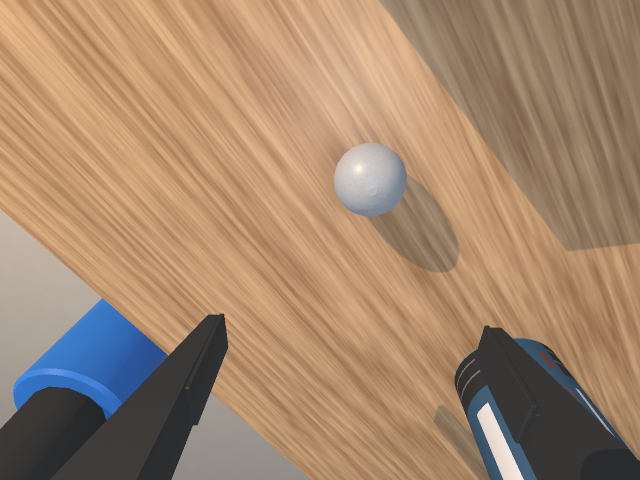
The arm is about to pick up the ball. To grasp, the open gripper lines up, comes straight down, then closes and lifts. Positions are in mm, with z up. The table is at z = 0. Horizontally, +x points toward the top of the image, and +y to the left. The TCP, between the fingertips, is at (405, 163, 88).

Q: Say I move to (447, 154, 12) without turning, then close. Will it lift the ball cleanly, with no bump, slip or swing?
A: Yes.
